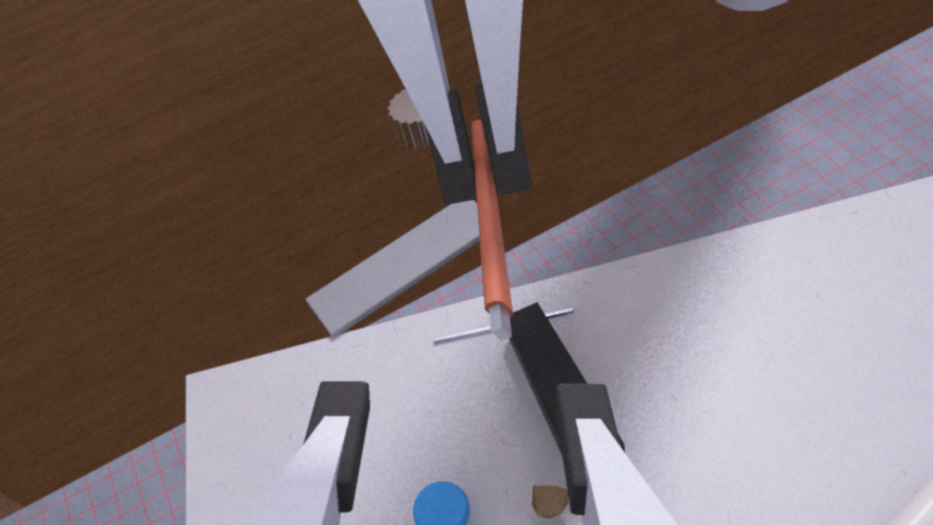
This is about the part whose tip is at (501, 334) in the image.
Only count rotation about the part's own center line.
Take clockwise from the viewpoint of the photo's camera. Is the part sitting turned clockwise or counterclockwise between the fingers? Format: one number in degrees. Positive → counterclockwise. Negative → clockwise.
19.6
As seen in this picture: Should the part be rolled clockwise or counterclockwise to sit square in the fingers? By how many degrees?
Clockwise, 19.6°
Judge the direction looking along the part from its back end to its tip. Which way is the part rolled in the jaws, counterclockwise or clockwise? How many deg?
Clockwise, 19.6°
